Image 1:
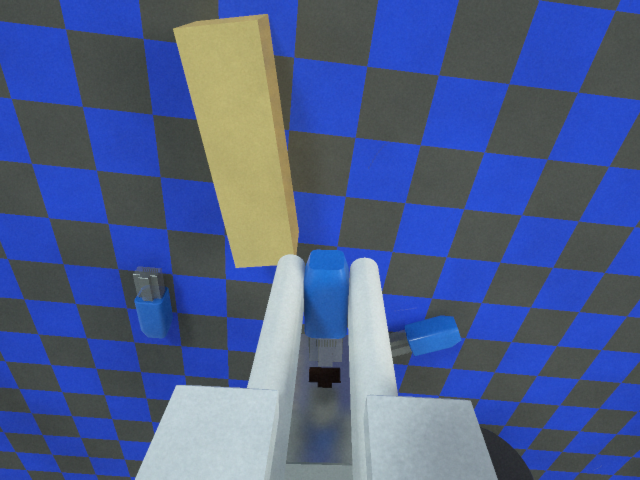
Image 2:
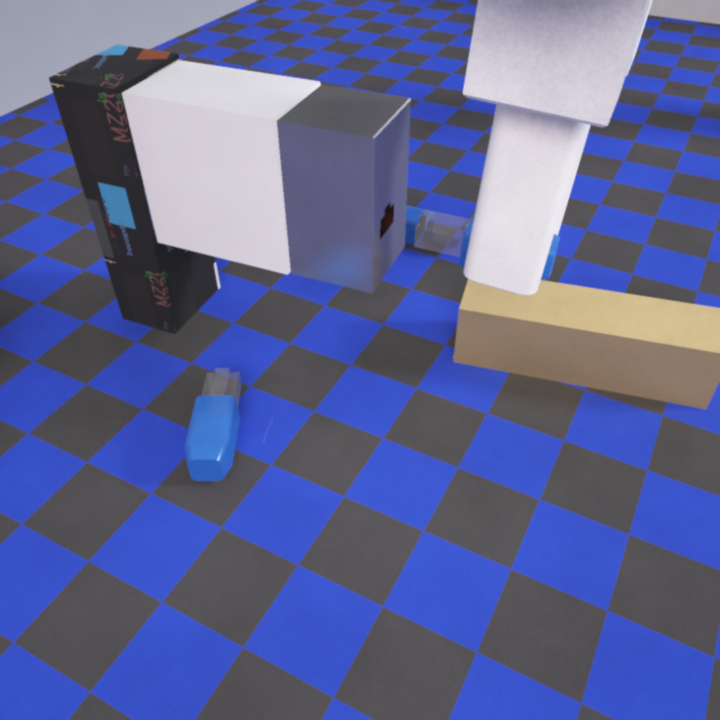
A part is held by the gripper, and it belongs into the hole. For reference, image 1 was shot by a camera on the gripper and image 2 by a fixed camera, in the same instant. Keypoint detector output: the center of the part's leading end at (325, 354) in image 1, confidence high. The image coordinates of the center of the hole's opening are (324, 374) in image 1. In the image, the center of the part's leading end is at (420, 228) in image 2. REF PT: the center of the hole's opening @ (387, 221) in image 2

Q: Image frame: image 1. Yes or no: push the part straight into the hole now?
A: Yes. It's lined up and straight, so slide it straight in.
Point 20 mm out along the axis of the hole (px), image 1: (326, 337)
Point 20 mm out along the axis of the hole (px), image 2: (447, 234)
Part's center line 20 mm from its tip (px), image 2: (482, 242)
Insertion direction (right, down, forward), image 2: [-0.92, -0.26, 0.30]
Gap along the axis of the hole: 11 mm
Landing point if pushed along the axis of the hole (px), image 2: (387, 221)
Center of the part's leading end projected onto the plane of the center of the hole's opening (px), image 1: (324, 374)

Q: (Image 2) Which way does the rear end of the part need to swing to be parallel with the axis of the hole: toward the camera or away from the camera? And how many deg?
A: 2° toward

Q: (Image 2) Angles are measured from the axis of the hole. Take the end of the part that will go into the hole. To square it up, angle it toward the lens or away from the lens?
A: Away from the lens
